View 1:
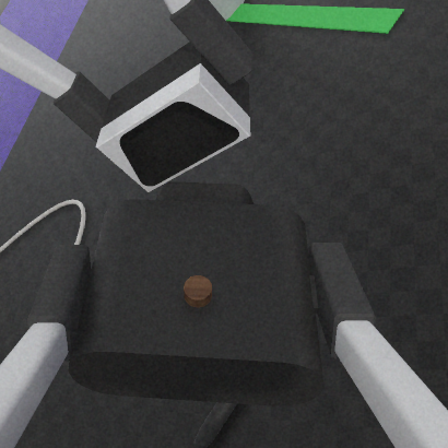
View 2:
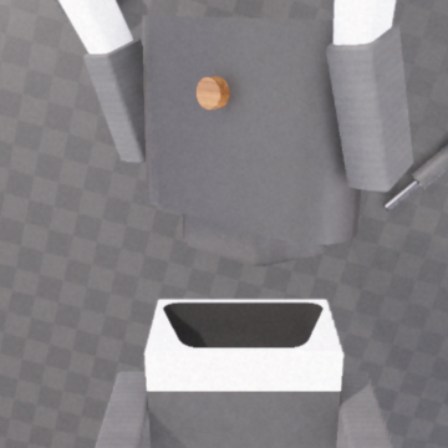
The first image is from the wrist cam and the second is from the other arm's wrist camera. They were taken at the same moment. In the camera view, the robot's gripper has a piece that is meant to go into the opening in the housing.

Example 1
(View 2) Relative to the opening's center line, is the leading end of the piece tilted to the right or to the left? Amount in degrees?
1° left
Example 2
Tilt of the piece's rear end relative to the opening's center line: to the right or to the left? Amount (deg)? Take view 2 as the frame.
1° right
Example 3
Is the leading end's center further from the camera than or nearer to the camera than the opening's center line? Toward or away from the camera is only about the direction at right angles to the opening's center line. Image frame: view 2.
further
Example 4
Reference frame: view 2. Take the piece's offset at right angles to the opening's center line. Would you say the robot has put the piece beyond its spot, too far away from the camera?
Yes
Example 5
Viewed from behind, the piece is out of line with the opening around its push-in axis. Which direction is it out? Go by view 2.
Clockwise
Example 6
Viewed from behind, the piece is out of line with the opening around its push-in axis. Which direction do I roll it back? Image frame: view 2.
Counterclockwise
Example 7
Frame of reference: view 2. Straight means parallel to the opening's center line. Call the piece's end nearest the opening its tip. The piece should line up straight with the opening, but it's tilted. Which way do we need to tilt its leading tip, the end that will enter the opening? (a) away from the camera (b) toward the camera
a
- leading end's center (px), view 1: (204, 204)
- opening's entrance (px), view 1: (171, 142)
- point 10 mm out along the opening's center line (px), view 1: (168, 164)
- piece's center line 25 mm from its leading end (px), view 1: (200, 275)
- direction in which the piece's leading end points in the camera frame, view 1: [0.07, -0.64, 0.77]
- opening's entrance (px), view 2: (243, 323)
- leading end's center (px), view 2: (243, 245)
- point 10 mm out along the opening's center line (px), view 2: (243, 283)
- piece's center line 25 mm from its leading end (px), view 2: (246, 144)
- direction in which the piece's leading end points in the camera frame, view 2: [-0.02, 0.95, 0.32]
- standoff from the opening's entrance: 12.1 mm
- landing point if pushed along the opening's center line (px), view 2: (243, 290)
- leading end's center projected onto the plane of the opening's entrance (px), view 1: (206, 176)
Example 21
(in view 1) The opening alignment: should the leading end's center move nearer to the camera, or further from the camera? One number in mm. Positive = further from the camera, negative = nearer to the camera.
-12.8
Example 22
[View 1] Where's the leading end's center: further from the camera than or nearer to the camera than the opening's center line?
further
